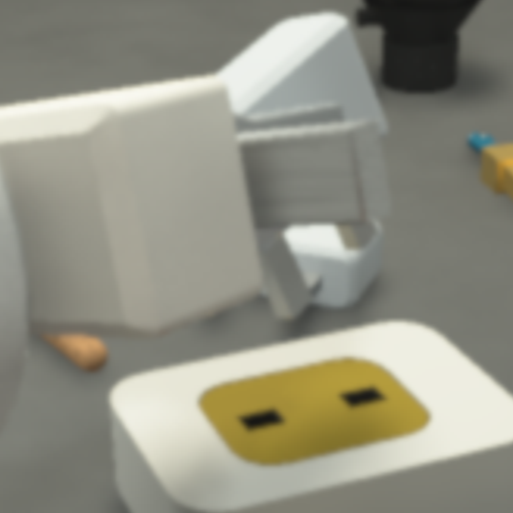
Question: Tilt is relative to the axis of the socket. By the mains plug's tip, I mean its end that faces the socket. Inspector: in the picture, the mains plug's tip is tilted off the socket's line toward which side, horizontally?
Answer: Right

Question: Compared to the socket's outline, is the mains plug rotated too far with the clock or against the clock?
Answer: against

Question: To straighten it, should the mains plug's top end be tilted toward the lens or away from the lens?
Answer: Away from the lens, 3 degrees.

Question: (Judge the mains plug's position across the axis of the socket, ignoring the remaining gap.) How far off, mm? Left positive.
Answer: -3 mm

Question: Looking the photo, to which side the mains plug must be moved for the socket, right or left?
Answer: Left

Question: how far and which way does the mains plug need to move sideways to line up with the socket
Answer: 3 mm left
